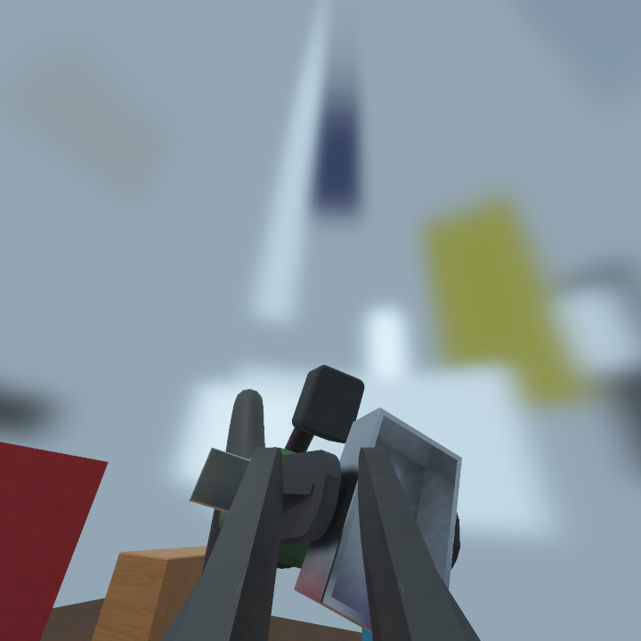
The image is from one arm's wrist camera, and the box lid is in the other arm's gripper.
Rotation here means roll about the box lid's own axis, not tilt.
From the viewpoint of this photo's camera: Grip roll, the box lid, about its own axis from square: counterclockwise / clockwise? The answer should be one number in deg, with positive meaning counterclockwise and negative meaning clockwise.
-10

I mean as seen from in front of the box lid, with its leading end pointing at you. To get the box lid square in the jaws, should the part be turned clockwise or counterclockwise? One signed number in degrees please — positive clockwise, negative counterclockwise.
-10
